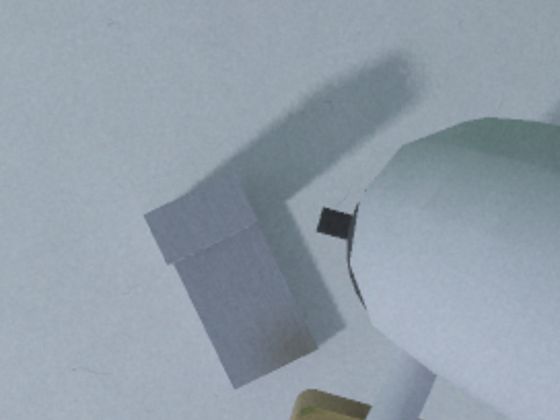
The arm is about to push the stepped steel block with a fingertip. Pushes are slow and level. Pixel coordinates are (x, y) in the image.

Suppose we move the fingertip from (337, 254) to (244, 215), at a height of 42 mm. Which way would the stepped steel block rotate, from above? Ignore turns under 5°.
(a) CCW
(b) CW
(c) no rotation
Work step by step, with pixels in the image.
In the image, it goes mostly left.
The center of mass is at (217, 248).
The push's line passes above the center of mass.
Pushing left, above the center of mass, turns it counterclockwise.
Answer: a
